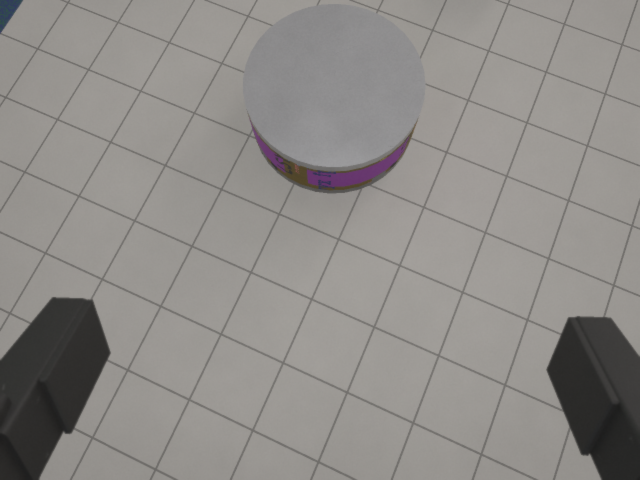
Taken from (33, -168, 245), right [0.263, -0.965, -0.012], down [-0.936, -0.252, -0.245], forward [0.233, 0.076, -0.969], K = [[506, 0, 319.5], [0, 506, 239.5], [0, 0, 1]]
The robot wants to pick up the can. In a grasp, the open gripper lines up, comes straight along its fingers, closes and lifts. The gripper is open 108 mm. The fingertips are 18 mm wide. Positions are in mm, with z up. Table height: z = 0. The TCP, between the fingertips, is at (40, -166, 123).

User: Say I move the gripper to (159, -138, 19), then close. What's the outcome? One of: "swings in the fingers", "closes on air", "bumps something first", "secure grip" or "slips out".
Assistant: secure grip

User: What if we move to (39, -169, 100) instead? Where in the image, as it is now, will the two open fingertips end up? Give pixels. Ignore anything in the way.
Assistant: (145, 339) and (530, 354)

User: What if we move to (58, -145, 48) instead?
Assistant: (150, 284) and (425, 293)

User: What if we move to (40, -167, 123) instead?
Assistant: (106, 327) and (559, 344)
